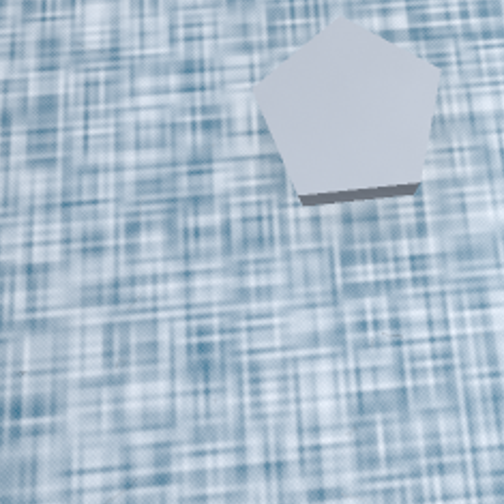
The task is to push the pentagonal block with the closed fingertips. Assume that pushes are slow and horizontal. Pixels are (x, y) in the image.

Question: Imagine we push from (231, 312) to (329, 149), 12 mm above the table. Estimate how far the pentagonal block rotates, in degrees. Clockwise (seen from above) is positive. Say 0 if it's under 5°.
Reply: 0
